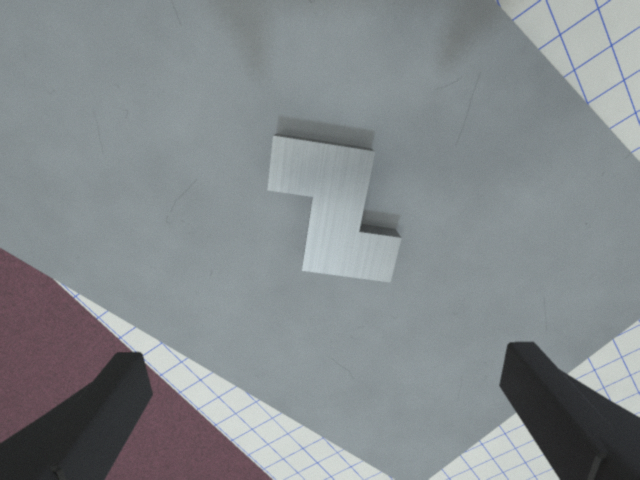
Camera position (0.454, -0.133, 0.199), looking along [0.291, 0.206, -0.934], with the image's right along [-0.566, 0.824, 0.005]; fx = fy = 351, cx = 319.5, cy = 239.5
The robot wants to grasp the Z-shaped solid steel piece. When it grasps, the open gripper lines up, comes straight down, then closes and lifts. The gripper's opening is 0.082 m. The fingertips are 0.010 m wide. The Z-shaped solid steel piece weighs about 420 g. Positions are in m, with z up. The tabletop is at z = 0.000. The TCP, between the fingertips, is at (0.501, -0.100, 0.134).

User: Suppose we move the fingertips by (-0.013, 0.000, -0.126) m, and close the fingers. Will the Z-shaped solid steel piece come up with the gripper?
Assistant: Yes

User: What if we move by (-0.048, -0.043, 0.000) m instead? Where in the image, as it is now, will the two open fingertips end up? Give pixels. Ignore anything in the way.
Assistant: (35, 73) and (523, 58)

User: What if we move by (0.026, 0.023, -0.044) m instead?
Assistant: (227, 363) and (440, 358)
